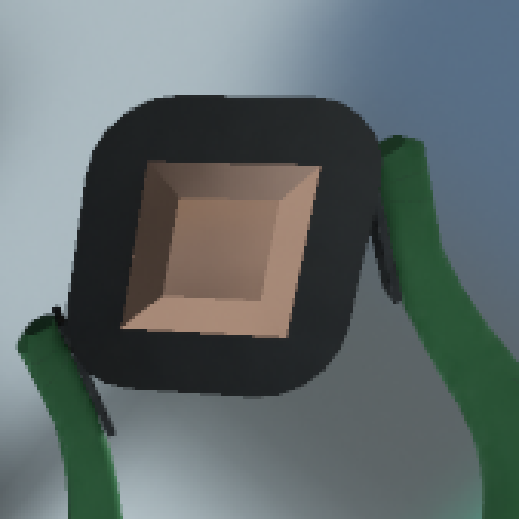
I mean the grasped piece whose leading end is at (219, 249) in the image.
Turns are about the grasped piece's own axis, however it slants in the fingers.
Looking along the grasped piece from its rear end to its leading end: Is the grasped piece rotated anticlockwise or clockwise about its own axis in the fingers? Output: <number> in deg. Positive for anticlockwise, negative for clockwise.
31

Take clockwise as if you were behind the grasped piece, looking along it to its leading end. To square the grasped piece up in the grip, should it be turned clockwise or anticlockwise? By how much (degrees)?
31° clockwise

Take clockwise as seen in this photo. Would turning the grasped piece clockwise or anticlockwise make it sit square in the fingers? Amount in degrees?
31° anticlockwise
